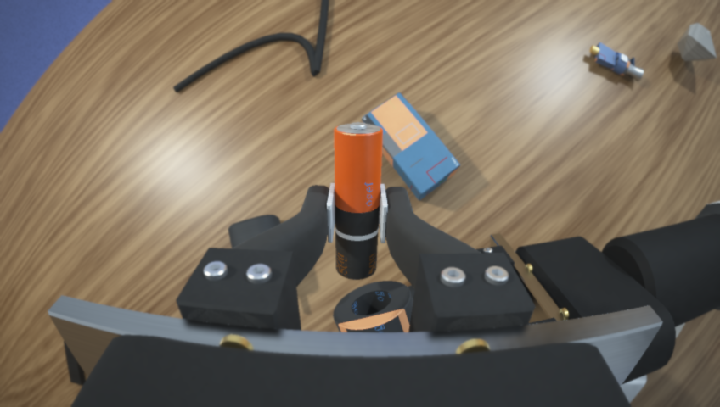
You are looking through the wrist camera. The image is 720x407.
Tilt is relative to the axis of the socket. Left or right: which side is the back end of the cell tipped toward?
Right

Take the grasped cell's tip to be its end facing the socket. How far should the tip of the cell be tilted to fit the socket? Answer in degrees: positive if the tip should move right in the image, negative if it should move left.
+17.0°

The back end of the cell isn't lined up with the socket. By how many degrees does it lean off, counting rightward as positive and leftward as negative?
+17.0°

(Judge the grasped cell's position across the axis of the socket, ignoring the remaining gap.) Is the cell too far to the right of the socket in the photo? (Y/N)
N

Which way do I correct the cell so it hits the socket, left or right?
right

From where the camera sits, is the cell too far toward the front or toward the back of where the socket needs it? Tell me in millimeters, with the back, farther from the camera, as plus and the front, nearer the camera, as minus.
+5.8 mm

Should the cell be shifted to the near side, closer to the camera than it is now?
Yes

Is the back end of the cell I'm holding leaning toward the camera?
Yes.
